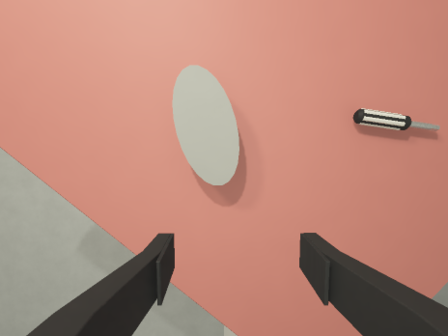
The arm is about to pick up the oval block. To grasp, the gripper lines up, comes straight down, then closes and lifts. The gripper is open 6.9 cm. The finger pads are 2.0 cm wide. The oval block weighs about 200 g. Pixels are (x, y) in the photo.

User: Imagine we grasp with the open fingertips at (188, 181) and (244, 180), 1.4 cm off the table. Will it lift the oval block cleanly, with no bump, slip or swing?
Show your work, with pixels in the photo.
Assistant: Way in: clear.
The fingers overlap it by 1.6 cm from their tips.
They meet a corner or a slope.
That's too steep for friction to hold.
Answer: No
